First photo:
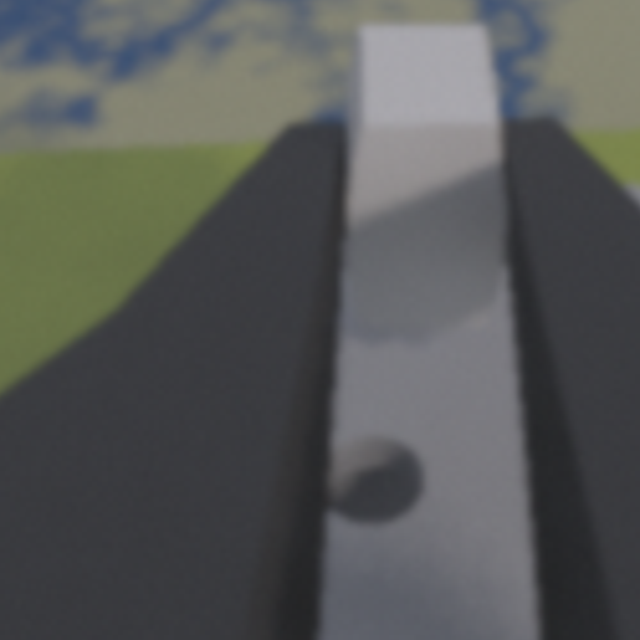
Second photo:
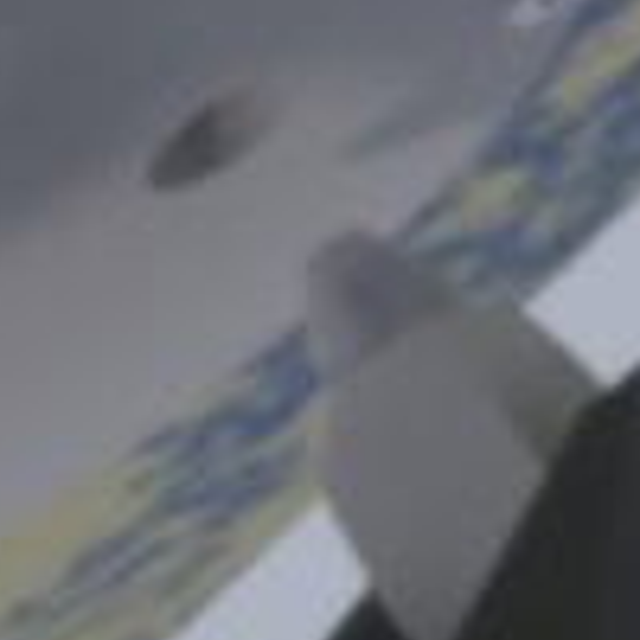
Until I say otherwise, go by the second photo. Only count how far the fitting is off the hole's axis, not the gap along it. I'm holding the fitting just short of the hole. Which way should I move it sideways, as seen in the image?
Left.
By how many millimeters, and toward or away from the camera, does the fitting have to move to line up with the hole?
16.5 mm toward the camera.
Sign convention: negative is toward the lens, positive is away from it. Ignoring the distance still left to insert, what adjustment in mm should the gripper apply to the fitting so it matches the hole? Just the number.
-16.5
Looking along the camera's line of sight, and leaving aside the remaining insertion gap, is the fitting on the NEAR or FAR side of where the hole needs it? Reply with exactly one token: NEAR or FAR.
FAR
